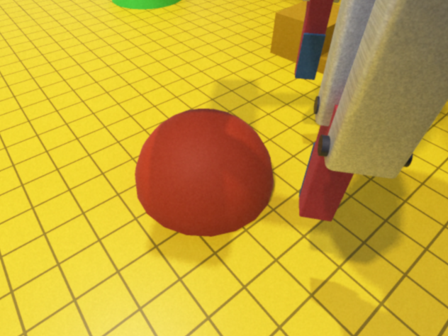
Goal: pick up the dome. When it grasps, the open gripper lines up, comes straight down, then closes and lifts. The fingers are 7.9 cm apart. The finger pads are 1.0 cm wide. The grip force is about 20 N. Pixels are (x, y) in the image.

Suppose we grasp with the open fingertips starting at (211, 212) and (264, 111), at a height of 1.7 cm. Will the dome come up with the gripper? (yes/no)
no
